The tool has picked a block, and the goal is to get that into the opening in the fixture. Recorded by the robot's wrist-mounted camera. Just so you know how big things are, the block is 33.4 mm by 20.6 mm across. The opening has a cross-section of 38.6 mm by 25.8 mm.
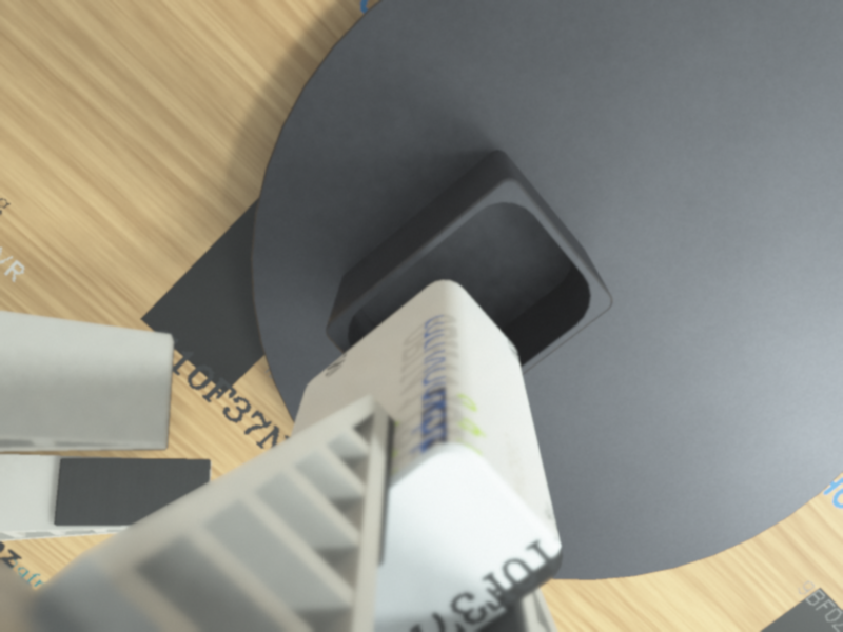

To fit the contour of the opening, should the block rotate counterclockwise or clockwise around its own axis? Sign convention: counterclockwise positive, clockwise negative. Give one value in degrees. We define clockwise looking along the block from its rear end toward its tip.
0.0
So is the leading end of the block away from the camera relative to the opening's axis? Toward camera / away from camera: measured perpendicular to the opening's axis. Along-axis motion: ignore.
Yes
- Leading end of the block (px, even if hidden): (410, 376)
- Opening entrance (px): (468, 317)
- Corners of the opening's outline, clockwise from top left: (331, 331), (509, 185), (606, 302), (430, 436)
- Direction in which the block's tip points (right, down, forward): [0.01, -0.33, 0.94]
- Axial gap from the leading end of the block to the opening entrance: 4.4 mm
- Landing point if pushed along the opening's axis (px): (410, 366)
